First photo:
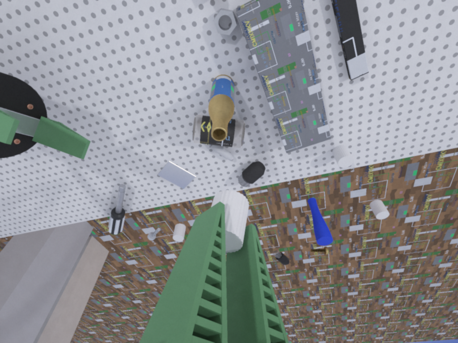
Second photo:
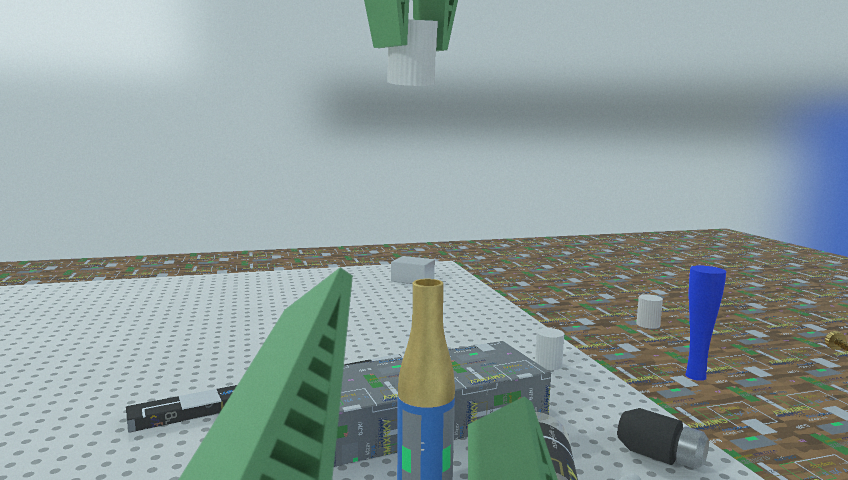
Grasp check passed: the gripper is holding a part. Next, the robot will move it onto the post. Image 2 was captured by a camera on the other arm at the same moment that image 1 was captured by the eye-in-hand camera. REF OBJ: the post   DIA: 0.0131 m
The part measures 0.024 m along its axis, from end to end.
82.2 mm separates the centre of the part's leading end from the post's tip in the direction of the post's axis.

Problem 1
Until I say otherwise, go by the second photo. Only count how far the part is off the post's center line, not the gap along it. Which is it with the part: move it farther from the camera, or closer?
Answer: Move it closer to the camera, 10 mm.
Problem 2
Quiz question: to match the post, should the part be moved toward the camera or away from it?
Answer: Toward it
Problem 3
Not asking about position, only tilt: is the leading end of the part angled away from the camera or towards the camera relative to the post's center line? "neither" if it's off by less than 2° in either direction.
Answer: Away
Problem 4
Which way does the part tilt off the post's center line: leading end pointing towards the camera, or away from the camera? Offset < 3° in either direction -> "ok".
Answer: Away
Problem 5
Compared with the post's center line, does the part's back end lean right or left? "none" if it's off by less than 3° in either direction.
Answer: none
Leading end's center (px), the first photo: (231, 202)
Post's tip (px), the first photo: (219, 134)
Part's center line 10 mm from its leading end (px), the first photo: (227, 217)
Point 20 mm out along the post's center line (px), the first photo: (217, 148)
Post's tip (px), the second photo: (428, 282)
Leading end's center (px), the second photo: (410, 82)
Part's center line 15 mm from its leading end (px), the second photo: (412, 44)
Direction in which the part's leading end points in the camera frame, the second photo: [-0.05, 0.93, 0.36]
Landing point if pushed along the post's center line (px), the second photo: (409, 275)
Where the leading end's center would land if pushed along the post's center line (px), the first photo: (232, 125)
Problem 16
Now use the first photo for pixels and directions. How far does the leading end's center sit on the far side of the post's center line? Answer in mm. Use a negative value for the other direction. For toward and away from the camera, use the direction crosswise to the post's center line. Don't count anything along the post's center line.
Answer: -9
